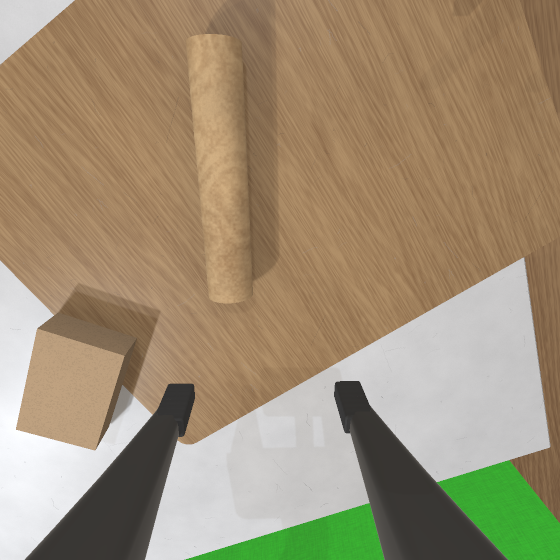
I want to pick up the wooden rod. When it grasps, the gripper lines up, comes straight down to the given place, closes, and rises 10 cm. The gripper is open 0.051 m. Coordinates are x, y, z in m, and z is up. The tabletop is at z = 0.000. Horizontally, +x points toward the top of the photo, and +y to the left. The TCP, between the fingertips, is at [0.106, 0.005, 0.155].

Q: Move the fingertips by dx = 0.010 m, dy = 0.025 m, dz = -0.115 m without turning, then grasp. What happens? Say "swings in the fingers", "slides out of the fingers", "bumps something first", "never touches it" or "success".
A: never touches it

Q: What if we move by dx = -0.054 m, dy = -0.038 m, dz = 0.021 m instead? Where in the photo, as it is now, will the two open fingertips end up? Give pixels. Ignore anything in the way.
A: [301, 548] and [438, 543]

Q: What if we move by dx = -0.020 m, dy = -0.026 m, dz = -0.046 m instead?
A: [267, 364] and [366, 363]

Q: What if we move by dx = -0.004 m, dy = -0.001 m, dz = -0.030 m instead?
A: [210, 355] and [323, 354]

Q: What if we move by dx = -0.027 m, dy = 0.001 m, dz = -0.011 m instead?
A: [201, 427] and [322, 425]

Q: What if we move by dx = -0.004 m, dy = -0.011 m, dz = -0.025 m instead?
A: [231, 361] and [347, 360]

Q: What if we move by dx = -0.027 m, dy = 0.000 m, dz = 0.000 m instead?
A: [200, 447] and [330, 445]

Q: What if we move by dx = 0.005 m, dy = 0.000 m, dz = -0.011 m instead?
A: [199, 363] and [329, 361]

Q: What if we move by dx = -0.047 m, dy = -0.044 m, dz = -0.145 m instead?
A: [288, 323] and [351, 322]
